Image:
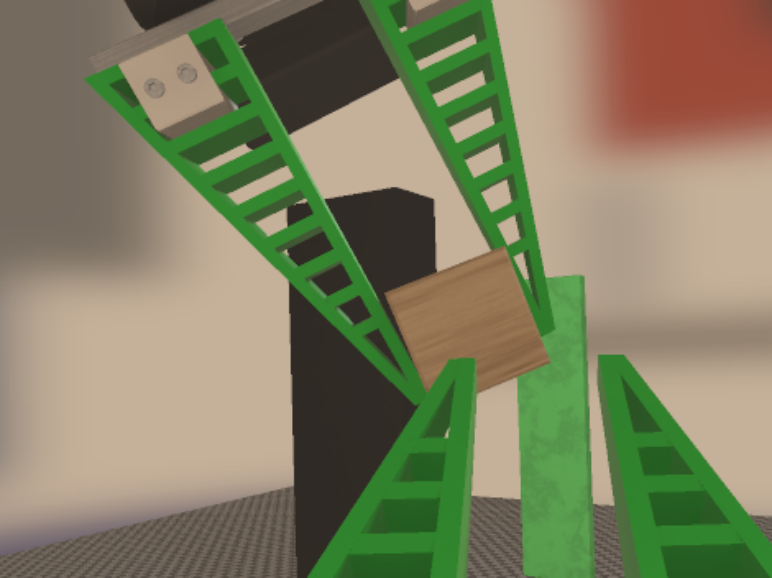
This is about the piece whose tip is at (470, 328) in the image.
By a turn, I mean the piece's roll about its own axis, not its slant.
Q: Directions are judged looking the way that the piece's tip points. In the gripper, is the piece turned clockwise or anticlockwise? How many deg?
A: 6° anticlockwise
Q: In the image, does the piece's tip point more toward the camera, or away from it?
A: Toward
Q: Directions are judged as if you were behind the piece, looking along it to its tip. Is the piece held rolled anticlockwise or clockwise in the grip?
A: Anticlockwise
